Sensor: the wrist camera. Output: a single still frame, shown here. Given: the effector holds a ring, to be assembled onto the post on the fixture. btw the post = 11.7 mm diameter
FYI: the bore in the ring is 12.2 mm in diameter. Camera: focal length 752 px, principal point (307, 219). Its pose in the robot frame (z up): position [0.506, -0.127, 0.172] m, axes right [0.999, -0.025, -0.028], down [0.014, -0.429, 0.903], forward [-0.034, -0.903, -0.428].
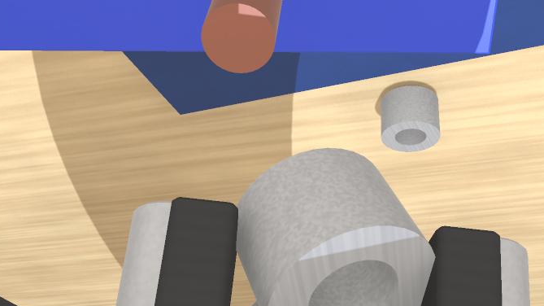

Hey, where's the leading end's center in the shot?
(309, 214)
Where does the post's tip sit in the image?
(238, 39)
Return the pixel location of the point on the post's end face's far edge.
(234, 72)
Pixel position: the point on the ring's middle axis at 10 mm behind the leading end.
(335, 262)
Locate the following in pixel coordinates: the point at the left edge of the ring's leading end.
(231, 222)
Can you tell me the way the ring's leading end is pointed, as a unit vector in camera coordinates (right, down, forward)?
[-0.33, -0.63, 0.70]
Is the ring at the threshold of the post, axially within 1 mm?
no
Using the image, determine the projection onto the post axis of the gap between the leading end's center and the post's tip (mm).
27.1 mm
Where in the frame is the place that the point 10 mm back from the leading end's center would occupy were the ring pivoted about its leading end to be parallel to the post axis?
(307, 261)
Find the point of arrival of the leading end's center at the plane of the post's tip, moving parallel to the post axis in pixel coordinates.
(315, 117)
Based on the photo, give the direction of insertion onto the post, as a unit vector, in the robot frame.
[0.00, -0.45, -0.89]
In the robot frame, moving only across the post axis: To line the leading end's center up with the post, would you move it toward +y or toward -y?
+y
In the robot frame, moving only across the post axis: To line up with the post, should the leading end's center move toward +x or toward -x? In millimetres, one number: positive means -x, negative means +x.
12.1
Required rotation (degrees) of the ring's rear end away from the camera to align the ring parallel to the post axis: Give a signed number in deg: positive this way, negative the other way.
-1
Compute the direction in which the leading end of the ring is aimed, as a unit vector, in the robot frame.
[-0.37, -0.36, -0.86]
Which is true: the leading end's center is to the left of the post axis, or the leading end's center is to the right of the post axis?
right
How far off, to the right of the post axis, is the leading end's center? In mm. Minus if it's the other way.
14.2
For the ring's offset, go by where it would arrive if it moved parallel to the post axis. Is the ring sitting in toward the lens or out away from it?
out
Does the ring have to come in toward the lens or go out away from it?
in
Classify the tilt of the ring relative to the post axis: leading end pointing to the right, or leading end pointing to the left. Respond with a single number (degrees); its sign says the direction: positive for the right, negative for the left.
-22
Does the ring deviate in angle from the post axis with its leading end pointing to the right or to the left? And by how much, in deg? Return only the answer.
left, 22°
